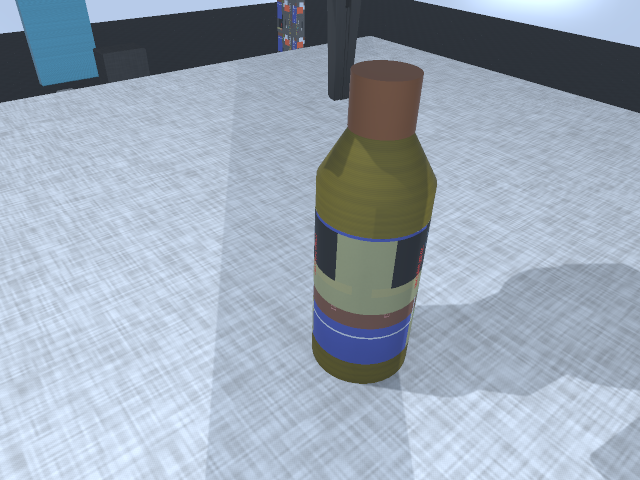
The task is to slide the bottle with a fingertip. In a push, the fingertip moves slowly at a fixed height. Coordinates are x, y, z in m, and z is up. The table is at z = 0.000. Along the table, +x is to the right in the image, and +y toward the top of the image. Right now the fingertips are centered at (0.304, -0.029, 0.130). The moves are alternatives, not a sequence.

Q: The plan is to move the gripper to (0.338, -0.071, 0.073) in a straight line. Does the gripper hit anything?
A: Yes.

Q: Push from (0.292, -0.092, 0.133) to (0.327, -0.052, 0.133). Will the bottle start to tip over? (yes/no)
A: yes

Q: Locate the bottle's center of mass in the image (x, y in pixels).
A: (368, 253)

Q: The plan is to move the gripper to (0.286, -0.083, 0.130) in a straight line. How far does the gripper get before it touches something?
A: All the way

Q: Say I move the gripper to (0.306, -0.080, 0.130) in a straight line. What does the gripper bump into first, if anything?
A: The bottle
